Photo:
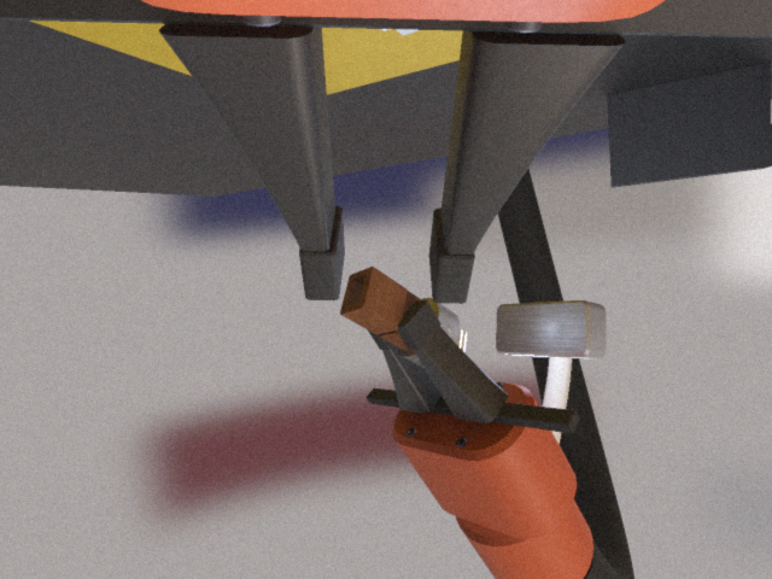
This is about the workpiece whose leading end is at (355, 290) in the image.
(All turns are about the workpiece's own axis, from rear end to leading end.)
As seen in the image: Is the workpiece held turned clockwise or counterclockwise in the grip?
counterclockwise
